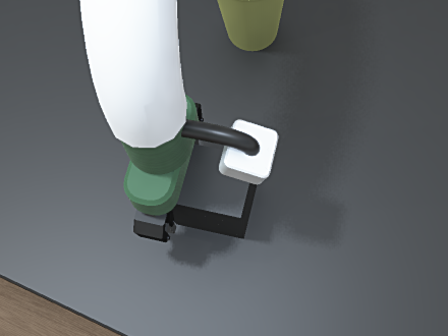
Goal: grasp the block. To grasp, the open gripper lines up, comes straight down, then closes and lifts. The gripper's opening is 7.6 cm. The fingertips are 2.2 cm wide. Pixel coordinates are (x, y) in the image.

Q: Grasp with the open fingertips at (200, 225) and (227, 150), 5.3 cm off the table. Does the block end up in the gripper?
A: Yes.
